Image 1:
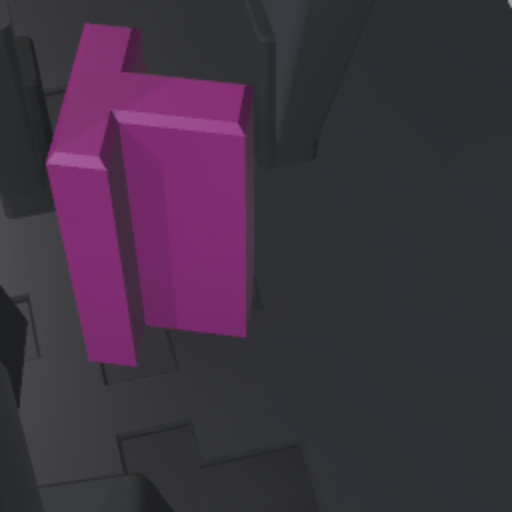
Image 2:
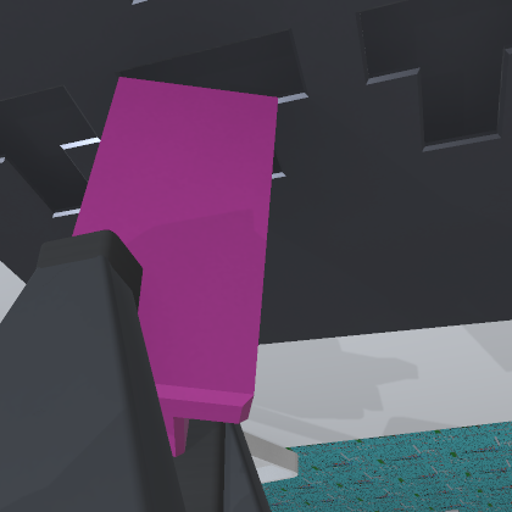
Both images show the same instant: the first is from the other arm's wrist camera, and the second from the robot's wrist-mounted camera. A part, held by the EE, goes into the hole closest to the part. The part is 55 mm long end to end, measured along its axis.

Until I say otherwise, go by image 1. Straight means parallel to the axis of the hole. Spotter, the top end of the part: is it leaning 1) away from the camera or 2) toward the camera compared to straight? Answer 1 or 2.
2
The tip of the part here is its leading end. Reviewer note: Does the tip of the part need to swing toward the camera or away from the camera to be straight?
The tip needs to swing 2° toward the camera.
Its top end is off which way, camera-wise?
Toward the camera.
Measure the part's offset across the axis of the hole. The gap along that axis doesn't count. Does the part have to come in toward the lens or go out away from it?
out
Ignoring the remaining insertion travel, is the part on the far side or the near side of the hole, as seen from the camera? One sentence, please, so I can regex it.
It is on the near side.
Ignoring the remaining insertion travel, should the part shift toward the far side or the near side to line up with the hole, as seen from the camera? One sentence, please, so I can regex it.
It should shift toward the far side.
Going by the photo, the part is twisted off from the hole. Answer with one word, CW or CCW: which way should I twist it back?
CCW
